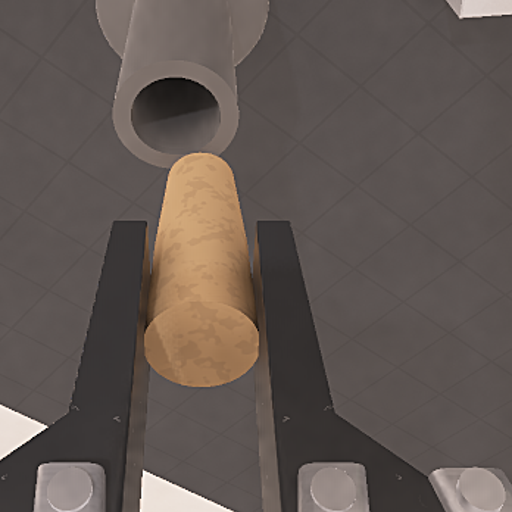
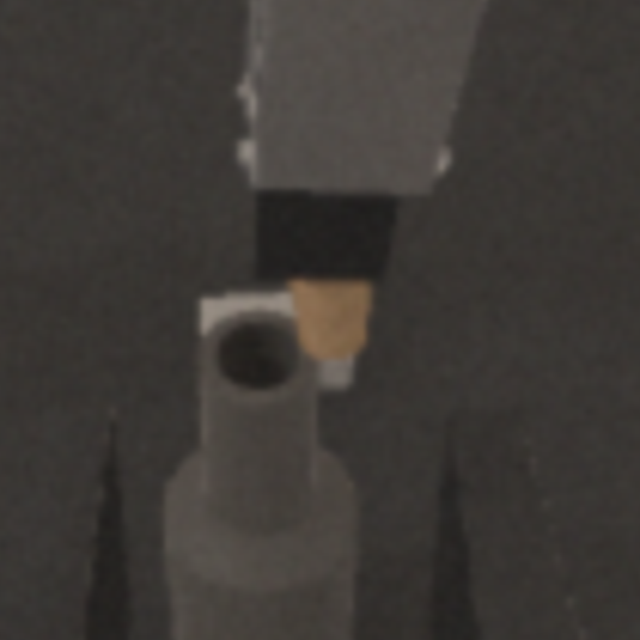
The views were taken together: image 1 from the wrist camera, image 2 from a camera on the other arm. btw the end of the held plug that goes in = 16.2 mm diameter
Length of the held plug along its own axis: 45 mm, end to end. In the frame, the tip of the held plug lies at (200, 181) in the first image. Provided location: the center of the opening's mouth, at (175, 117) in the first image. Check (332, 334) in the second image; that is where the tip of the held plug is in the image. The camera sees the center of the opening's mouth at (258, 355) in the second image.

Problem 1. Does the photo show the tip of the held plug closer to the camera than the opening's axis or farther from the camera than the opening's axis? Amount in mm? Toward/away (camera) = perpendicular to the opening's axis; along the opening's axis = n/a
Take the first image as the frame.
14.5 mm farther
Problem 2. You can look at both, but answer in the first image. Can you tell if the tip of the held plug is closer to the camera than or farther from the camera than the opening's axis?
farther
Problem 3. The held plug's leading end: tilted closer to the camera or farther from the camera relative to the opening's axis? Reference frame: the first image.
farther
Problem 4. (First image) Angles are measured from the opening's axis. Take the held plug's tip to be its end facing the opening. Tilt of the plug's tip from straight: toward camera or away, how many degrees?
Away, 4°
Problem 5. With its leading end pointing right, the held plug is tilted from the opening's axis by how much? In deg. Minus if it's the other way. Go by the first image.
0
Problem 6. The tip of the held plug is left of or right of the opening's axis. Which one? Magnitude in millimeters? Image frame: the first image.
5.3 mm right
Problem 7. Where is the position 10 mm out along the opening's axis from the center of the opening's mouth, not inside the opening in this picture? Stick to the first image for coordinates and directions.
(174, 146)
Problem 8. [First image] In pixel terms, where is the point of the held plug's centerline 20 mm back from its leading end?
(201, 241)
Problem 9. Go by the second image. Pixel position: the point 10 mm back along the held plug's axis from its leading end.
(330, 301)
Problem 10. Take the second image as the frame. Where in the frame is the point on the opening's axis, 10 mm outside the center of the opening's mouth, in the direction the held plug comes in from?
(258, 322)
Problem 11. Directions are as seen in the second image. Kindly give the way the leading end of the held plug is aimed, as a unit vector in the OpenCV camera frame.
[0.07, 0.67, 0.74]
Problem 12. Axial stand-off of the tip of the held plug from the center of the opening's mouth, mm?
0.6 mm
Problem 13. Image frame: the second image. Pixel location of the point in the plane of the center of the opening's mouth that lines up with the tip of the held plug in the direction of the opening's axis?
(332, 336)
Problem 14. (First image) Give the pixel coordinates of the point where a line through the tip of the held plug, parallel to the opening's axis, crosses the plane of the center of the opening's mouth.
(200, 179)
